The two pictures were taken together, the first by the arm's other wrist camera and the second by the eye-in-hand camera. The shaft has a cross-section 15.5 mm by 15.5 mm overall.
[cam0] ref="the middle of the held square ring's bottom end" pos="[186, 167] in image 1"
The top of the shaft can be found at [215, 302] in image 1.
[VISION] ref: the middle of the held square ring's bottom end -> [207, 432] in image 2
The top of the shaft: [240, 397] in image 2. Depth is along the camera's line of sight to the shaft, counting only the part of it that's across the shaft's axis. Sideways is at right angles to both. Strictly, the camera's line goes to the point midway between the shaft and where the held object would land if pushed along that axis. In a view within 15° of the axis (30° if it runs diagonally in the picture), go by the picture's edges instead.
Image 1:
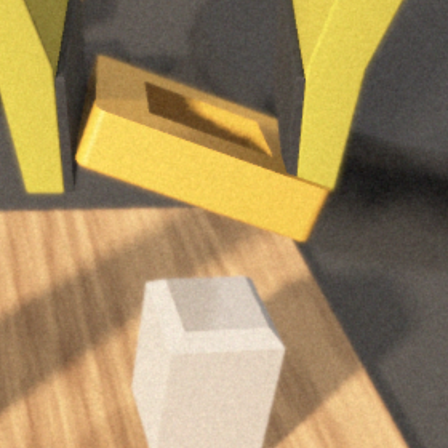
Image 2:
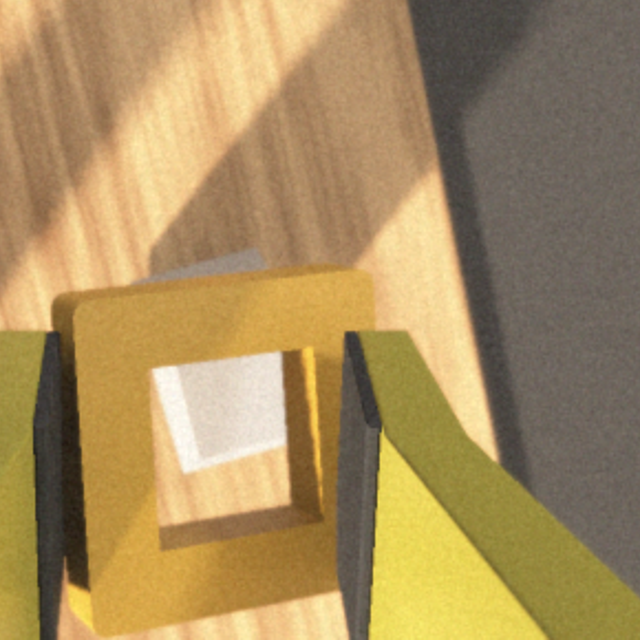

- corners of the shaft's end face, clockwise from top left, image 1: [164, 279], [244, 276], [269, 327], [184, 331]
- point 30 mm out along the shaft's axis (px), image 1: [253, 102]
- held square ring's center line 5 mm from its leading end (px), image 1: [200, 132]
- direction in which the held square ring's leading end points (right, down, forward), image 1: [-0.36, 0.87, 0.35]
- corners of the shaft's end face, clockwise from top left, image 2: [175, 363], [280, 334], [303, 431], [200, 460]
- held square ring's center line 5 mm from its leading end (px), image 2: [229, 443]
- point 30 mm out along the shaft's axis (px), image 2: [302, 540]
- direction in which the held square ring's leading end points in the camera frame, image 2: [-0.36, 0.01, 0.93]
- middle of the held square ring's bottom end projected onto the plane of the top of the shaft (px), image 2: [181, 359]
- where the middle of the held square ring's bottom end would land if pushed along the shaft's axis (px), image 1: [169, 277]
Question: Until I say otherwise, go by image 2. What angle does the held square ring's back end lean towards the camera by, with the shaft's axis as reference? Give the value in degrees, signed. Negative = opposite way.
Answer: 7
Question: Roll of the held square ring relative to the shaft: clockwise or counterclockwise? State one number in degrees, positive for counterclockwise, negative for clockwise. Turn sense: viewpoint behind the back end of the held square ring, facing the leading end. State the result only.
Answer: -13
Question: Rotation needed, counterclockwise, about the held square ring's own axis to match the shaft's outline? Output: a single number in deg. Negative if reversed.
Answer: 13
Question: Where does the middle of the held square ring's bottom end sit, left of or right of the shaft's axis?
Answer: left
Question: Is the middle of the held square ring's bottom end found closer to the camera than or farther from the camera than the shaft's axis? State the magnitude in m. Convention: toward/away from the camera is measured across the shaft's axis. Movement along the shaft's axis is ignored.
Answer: 0.0066 m closer
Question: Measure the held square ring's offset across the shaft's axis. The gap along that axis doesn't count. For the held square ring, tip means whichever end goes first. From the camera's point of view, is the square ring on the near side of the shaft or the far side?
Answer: The near side.
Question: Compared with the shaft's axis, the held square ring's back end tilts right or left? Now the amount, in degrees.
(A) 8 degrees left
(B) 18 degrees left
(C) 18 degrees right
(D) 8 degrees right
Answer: C
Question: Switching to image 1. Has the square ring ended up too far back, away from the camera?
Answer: Yes
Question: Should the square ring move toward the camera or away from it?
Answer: toward
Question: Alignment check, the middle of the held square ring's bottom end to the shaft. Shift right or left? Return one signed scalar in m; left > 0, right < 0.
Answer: -0.0068
